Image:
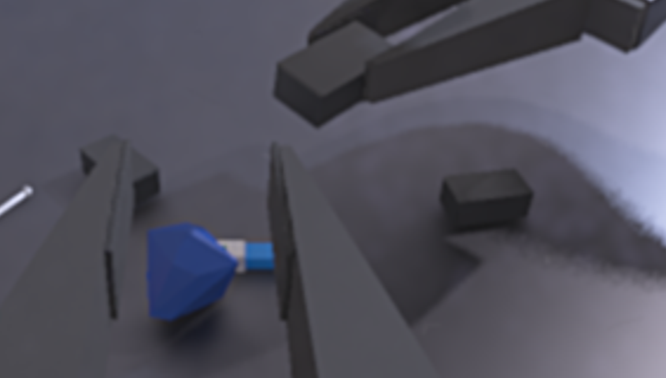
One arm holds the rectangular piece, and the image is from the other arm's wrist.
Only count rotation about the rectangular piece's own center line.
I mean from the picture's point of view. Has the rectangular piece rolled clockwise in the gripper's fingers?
yes
